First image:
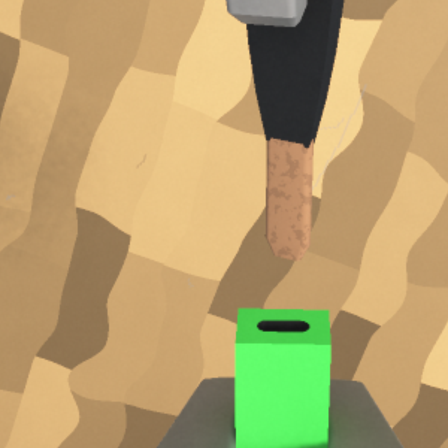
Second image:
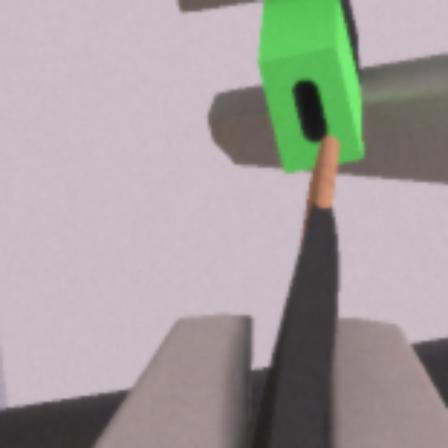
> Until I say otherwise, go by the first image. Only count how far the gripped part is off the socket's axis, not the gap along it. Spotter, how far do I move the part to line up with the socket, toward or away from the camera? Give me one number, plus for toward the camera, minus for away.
-1.2 mm
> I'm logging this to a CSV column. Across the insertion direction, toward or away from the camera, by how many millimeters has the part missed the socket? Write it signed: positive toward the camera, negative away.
1.2
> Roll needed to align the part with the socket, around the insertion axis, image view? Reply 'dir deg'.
ccw 26
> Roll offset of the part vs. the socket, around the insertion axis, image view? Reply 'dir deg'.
cw 26
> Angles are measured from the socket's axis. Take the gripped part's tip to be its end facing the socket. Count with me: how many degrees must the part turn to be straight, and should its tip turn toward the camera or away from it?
3 degrees, away from the camera.
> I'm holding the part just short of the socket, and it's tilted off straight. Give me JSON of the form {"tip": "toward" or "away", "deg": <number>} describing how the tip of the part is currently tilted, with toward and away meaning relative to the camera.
{"tip": "toward", "deg": 3}
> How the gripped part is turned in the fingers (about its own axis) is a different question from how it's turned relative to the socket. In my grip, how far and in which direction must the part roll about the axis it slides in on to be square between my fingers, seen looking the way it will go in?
12° counterclockwise
